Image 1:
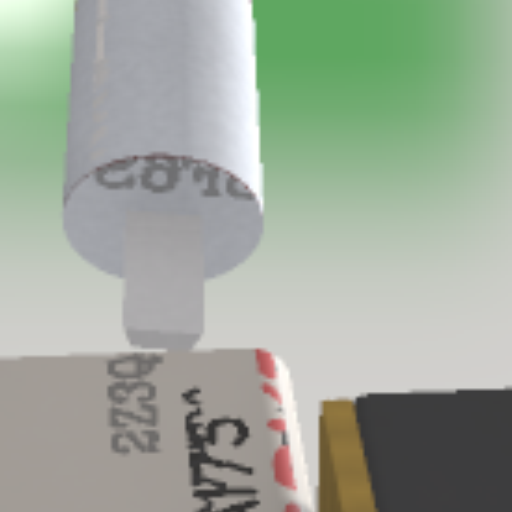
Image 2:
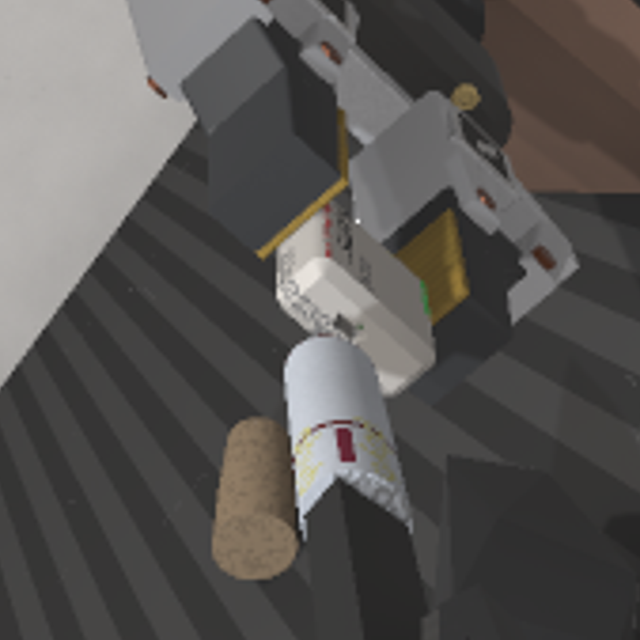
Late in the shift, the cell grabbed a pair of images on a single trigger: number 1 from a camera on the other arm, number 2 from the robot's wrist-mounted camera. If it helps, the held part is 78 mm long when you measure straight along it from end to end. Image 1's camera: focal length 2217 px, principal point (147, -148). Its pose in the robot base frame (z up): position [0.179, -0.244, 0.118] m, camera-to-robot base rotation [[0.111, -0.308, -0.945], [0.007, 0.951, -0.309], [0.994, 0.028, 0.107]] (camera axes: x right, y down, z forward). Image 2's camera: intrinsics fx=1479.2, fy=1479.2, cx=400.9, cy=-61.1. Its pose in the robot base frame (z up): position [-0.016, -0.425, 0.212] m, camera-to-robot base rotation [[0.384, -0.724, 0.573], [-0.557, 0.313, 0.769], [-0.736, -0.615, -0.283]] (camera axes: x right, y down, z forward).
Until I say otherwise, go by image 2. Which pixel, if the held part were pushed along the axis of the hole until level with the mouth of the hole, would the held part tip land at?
(325, 314)
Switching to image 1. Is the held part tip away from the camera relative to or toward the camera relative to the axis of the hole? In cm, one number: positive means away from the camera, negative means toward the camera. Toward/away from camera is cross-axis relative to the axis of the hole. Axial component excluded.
+0.06
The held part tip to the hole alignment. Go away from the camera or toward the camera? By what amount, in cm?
toward, 0.06 cm
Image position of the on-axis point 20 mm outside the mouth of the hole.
(89, 209)
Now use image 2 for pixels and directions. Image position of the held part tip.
(325, 343)
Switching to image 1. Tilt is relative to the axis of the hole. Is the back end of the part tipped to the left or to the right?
right
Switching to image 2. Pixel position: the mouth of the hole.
(347, 329)
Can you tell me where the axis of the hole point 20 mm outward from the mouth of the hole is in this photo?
(350, 422)
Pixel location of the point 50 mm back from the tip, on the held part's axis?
(364, 568)
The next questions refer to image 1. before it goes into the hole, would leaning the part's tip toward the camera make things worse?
no
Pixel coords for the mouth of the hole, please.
(99, 412)
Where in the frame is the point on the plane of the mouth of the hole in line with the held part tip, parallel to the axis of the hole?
(169, 416)
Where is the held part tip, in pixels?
(162, 340)
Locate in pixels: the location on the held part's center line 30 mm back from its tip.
(163, 23)
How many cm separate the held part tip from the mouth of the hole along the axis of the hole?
0.68 cm
